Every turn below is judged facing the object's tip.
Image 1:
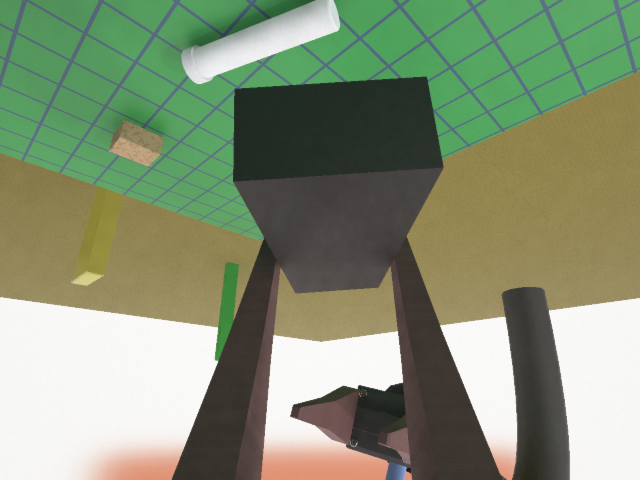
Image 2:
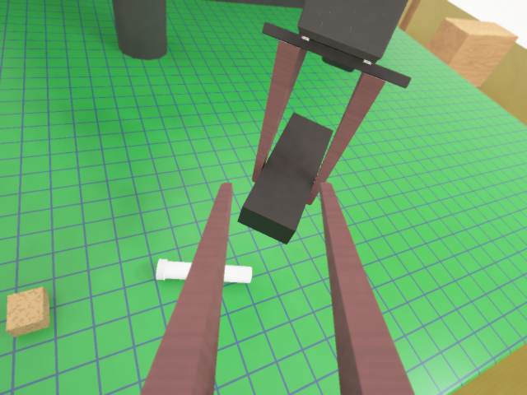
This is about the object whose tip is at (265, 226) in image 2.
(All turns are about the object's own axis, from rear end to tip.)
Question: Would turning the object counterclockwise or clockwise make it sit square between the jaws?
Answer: Counterclockwise
